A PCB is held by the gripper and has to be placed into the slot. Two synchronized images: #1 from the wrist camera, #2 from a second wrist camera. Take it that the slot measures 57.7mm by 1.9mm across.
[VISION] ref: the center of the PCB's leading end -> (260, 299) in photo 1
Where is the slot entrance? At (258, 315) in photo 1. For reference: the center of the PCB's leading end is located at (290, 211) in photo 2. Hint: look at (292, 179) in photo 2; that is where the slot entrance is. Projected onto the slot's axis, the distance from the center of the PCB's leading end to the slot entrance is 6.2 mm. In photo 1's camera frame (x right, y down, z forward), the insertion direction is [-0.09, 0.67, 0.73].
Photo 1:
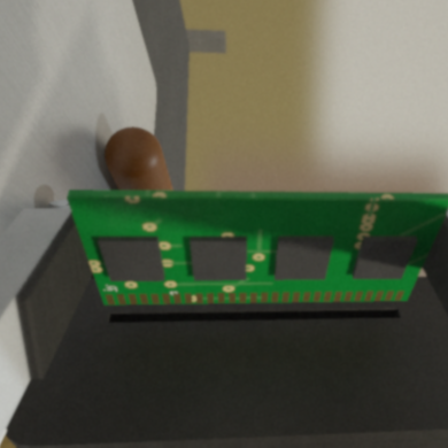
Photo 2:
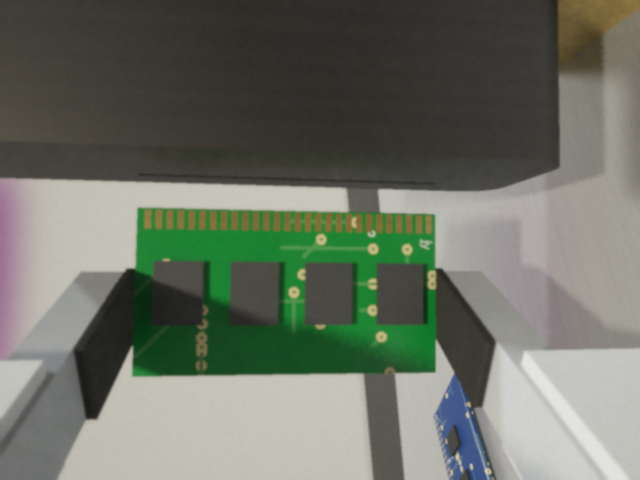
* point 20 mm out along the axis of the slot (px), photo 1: (262, 258)
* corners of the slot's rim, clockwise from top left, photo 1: (113, 313), (395, 308), (397, 317), (111, 322)
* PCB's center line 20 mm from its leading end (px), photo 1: (264, 238)
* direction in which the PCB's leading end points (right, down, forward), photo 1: [-0.09, 0.67, 0.74]
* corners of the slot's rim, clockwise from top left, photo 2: (140, 173), (434, 183), (430, 184), (143, 175)
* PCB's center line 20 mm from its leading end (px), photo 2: (289, 314)
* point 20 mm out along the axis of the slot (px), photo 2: (290, 282)
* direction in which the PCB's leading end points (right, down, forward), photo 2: [0.01, -1.00, 0.06]
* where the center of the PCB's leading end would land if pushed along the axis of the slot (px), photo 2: (291, 179)
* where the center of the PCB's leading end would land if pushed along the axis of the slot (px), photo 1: (259, 315)
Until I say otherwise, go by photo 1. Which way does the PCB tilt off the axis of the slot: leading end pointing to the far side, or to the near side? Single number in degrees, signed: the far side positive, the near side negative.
0
